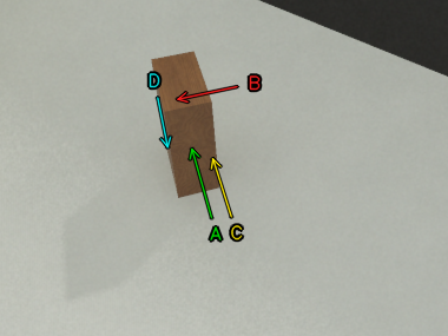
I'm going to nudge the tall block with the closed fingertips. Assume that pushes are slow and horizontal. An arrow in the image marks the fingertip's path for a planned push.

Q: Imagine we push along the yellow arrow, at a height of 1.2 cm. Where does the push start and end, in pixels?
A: From (231, 216) to (213, 158)

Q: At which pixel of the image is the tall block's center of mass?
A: (186, 125)

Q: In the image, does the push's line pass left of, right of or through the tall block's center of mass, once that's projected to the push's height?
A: Right of it

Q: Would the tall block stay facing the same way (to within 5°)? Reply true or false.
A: false
